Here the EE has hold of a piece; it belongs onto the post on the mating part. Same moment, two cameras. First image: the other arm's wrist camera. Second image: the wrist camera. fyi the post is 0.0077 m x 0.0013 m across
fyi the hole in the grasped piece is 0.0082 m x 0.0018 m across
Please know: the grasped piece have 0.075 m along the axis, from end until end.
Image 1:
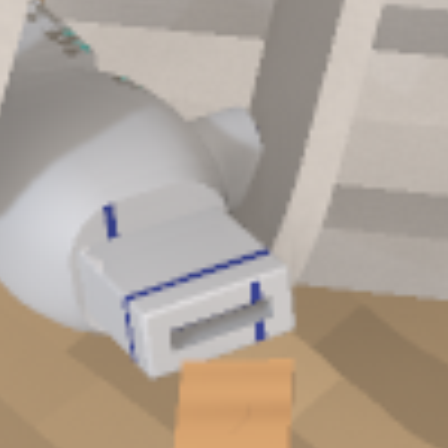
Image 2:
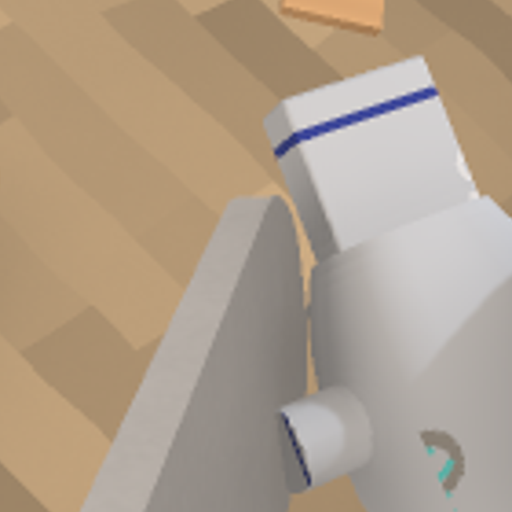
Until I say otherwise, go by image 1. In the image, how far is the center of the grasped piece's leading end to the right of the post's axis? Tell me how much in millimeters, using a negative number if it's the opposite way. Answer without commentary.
-1.4
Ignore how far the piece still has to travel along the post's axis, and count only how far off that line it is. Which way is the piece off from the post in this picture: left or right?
left
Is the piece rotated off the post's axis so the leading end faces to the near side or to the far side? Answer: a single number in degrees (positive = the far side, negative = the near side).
-15
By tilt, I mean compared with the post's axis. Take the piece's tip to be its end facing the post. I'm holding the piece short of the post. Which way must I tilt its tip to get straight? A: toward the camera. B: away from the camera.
B
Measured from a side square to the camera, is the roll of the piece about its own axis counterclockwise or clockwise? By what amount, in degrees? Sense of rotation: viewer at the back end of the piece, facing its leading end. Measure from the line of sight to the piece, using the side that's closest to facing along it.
33° counterclockwise
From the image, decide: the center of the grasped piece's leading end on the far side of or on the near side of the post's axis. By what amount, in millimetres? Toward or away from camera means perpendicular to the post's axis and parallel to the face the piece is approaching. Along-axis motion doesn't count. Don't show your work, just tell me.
0.6 mm to the far side
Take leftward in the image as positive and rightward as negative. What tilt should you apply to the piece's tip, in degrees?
29°
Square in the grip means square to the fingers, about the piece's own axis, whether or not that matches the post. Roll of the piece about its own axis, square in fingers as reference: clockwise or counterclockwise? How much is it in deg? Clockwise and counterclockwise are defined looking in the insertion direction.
29° clockwise
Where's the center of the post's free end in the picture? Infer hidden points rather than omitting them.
[238, 366]
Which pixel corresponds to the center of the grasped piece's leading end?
[221, 323]
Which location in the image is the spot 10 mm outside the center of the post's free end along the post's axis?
[244, 275]
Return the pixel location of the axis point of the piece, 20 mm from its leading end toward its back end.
[109, 216]
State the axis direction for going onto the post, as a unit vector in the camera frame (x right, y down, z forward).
[-0.01, 0.73, -0.68]
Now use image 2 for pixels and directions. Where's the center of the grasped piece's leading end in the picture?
[342, 86]
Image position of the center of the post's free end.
[330, 21]
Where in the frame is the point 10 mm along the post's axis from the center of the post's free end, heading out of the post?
[319, 140]
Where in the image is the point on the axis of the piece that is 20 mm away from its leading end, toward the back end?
[441, 338]
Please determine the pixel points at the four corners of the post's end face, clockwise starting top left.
[283, 6], [381, 28], [376, 36], [278, 14]
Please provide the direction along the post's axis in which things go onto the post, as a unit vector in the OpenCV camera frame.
[0.03, -0.87, 0.49]
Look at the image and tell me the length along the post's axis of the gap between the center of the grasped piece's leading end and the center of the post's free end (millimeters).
5.0
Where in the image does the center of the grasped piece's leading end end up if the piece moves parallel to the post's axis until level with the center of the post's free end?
[347, 28]
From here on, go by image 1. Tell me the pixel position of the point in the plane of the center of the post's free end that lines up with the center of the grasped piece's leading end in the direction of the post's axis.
[218, 371]
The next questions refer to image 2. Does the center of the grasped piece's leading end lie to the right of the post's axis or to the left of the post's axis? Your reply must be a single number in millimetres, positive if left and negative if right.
-1.3
